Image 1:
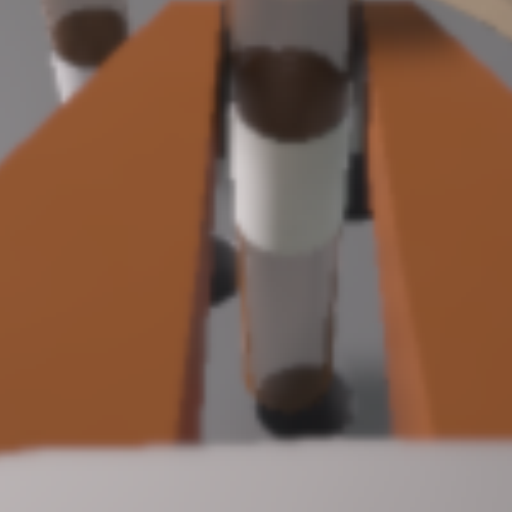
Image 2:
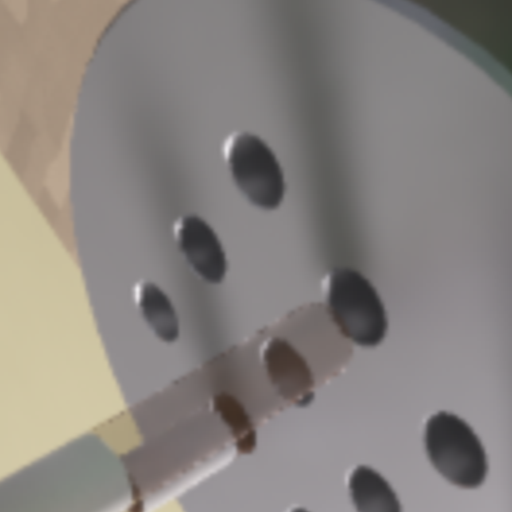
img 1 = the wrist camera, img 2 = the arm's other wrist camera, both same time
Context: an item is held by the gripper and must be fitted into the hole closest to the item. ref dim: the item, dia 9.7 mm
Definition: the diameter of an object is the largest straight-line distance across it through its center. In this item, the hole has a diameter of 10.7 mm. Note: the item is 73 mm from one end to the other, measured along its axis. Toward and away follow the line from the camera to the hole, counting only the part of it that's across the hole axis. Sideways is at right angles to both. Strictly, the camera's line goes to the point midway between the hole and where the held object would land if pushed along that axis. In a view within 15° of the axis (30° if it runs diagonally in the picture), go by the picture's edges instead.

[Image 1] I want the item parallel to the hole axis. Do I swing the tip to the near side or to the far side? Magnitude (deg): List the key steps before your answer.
If it were straight, the item would be seen about 28° from end-on
It's seen about 25° from end-on
Its back end leans 28 - 25 = 3° to the near side, so its tip points to the far side
=> 3 degrees to the near side
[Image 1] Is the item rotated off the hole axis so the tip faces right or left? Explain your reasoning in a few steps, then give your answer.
Tip at (287, 376)
50 mm back along its center line: (290, 127)
If it were straight, that would be at (273, 104)
The difference has a component of 16.6 px right
At about 11.84 px/mm, that's 16.6 / 11.84 = 1.4 mm
Its back end leans asin(1.4 / 50) = 2° that way, so its tip points left
=> left
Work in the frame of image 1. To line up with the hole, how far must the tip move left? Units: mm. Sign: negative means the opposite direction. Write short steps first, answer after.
Tip at (287, 376), hole at (305, 404)
Gap along the axis ≈ 4.4 mm
Pushed straight in, it lands at (288, 393)
Its miss has a component of 16.4 px left
Scale that way ≈ 8.95 px/mm
Offset = 16.4 / 8.95 = 1.8 mm
=> -1.8
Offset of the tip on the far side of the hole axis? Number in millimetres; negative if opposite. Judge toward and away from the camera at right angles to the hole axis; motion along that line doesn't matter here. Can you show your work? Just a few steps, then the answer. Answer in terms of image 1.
Image 1: tip at (287, 376), hole at (305, 404)
Image 2: tip at (327, 334), hole at (354, 307)
Let g be the gap along the axis, d the offset away from image 1's camera, and s the offset to the right in image 1
s ≈ -1.8 mm
In image 1 it looks 3.3 mm out along the axis: 0.45 g + 0.89 d + 0.01 s = 3.3
In image 2 it looks 4.8 mm out along the axis: 0.8 g + 0.54 d - 0.25 s = 4.8
Solving: g = 4.4 mm, d = 1.5 mm
=> 1.5
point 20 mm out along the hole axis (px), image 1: (302, 318)
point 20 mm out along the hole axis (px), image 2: (240, 379)
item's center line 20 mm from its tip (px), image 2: (213, 405)
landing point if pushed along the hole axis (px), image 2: (350, 319)
